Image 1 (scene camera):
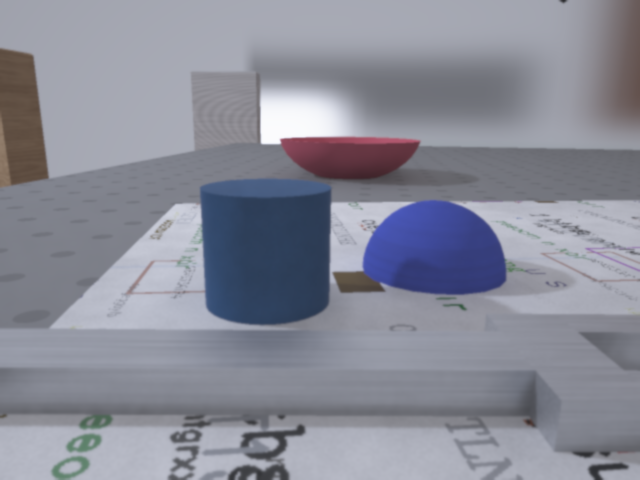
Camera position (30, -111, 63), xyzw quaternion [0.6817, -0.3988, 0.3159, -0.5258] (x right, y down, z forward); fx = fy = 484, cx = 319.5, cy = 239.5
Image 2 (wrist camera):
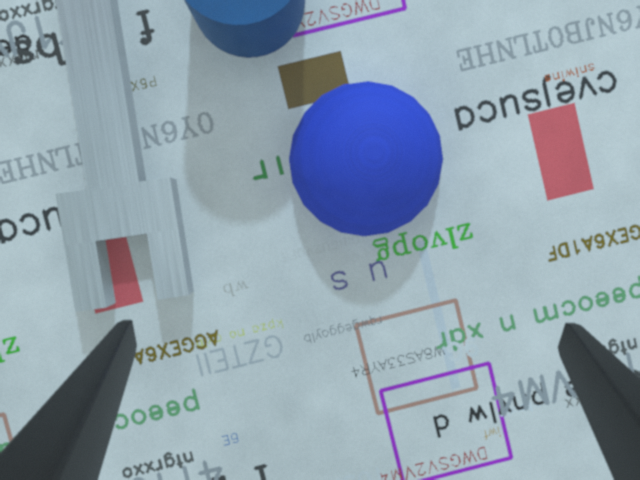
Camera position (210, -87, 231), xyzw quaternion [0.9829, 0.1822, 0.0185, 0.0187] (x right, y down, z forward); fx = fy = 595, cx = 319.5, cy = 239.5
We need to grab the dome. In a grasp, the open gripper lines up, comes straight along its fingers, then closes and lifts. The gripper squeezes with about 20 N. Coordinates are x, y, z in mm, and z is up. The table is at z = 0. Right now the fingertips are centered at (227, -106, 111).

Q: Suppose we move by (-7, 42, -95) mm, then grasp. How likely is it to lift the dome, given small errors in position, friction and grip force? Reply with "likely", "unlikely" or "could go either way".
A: could go either way
